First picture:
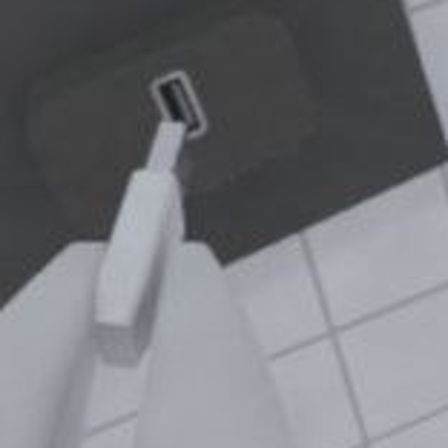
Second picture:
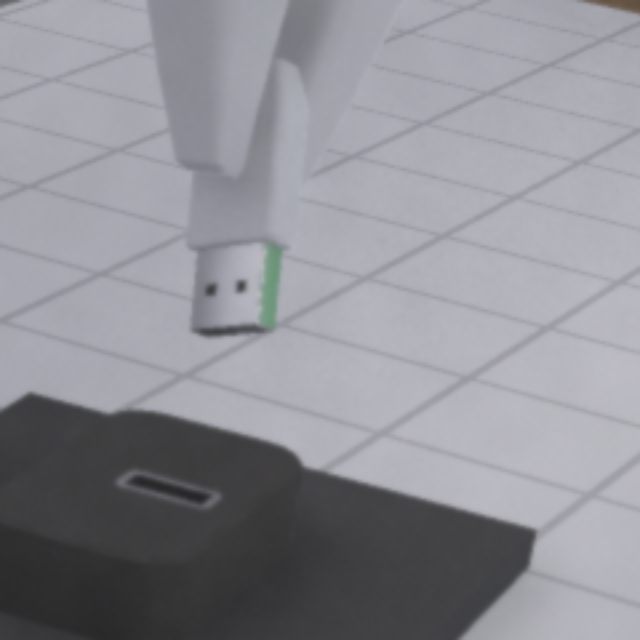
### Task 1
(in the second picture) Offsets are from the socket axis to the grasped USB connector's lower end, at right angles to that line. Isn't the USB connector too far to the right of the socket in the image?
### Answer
Yes

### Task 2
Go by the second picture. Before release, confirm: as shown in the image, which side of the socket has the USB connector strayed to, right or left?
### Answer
Right

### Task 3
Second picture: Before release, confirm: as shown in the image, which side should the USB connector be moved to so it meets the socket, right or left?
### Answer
Left

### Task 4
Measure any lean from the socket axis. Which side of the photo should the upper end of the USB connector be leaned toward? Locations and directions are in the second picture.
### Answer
The right.

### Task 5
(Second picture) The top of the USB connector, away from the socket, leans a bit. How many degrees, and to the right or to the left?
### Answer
3.0° to the left

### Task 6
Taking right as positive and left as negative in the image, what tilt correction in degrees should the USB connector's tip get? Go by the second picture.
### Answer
-3.0°

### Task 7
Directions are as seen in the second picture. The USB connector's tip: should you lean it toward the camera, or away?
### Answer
away
